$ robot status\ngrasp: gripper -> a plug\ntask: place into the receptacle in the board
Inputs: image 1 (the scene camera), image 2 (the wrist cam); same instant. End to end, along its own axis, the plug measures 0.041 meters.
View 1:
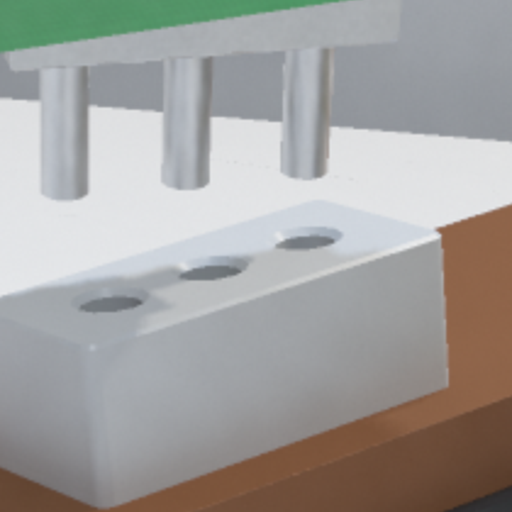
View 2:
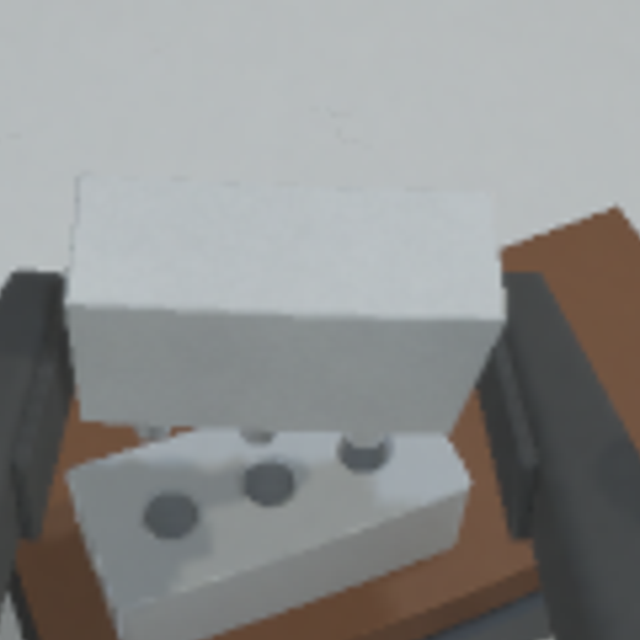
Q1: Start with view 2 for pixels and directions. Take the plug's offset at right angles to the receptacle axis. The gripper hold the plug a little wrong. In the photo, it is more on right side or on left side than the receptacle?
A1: Left side
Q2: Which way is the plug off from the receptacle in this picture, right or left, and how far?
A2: Left, 1 mm
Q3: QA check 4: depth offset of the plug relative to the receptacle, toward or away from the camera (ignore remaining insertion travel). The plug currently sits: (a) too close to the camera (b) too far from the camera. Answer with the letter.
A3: b
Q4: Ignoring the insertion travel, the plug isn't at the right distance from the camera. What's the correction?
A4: Bring it closer to the camera.
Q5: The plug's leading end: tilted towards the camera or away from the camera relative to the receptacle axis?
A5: Away
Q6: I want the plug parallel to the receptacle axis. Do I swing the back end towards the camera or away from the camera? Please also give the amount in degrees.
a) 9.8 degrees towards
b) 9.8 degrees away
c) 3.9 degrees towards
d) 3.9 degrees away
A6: b
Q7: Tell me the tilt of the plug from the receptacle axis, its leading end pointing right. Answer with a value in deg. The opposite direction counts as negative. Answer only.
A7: -4.0
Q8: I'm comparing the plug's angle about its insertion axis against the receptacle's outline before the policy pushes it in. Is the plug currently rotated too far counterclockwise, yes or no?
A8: No.
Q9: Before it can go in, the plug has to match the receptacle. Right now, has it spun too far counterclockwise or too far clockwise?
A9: clockwise
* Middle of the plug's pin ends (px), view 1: (185, 180)
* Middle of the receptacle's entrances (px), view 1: (209, 268)
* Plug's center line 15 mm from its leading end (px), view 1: (189, 30)
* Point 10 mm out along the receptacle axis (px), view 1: (200, 167)
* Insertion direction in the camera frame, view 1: [0.08, 0.88, 0.47]
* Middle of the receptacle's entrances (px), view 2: (268, 480)
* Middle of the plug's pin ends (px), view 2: (258, 427)
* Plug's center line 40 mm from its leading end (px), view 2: (286, 254)
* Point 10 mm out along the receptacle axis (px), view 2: (267, 436)
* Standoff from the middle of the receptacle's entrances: 8 mm
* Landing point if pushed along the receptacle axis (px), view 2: (259, 463)
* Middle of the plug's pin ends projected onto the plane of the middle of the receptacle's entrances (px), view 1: (192, 263)
